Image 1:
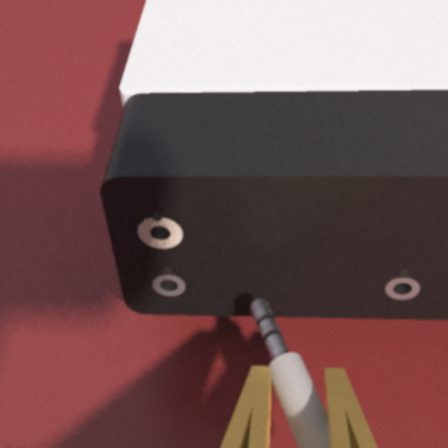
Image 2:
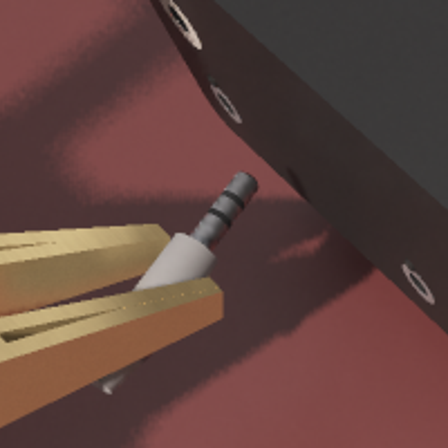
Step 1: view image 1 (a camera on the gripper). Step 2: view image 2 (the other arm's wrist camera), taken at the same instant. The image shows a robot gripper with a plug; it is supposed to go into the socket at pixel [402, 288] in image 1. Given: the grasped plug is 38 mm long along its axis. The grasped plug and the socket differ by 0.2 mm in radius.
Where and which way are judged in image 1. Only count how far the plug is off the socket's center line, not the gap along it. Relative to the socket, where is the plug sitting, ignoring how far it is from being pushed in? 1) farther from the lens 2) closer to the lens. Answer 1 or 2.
2
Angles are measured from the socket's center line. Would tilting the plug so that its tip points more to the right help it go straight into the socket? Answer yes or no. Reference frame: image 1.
yes
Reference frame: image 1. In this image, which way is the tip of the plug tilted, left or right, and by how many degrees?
Left, 22 degrees
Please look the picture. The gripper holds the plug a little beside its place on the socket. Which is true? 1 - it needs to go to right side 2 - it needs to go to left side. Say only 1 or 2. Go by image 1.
1
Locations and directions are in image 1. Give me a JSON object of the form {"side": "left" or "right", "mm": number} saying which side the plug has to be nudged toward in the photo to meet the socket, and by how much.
{"side": "right", "mm": 28.7}
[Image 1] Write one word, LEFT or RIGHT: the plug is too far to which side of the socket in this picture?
LEFT
